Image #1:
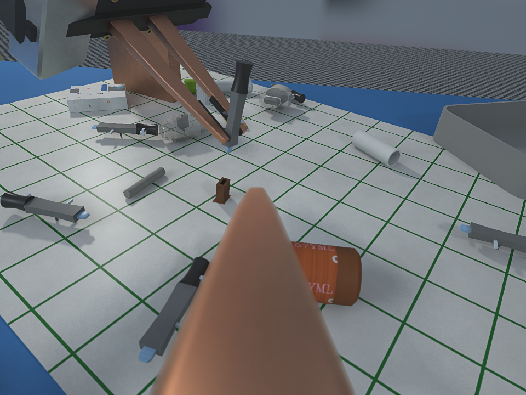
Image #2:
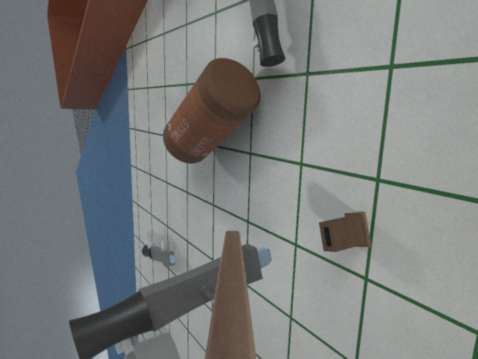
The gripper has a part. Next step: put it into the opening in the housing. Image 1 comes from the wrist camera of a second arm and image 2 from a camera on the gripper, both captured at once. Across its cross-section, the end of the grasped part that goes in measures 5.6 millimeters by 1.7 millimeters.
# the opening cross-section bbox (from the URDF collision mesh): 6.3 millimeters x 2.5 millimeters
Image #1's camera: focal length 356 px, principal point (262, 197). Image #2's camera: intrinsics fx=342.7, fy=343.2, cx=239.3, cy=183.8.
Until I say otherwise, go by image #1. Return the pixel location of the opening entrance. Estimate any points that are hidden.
(223, 181)

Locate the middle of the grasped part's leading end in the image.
(228, 152)

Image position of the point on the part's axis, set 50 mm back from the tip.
(242, 73)

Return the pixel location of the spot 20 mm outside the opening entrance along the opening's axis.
(225, 156)

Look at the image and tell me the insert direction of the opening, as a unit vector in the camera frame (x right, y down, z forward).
[-0.13, 0.80, 0.59]

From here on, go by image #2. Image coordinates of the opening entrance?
(327, 236)

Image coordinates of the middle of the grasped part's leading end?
(269, 254)

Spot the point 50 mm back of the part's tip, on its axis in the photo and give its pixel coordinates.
(104, 329)

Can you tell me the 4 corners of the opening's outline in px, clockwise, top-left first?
(323, 227), (328, 227), (331, 246), (326, 246)

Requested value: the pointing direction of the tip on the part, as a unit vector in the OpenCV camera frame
[0.85, -0.27, 0.46]

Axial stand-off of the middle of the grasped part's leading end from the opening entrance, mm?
23 mm

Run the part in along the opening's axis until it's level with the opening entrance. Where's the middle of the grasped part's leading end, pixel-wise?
(324, 240)

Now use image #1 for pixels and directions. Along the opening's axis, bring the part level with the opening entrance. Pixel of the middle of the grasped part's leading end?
(226, 181)

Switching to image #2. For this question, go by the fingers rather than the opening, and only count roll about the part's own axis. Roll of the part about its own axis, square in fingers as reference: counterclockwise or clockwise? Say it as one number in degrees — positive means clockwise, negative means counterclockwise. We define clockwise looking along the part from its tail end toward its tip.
-5

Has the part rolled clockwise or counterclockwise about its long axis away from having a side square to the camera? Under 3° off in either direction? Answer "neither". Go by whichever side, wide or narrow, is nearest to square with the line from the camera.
clockwise

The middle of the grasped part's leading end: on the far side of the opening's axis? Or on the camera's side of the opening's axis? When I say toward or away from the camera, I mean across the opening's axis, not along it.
far side

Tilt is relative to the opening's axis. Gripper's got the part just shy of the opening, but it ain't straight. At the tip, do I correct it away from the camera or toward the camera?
Away

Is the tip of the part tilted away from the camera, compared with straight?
No

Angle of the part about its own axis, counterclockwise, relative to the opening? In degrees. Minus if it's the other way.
-13

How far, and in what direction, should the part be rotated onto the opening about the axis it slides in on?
13 degrees counterclockwise

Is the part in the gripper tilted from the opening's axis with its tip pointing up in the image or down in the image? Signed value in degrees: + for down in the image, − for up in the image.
-9

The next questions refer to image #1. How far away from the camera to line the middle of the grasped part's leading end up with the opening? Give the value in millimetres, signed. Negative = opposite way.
0
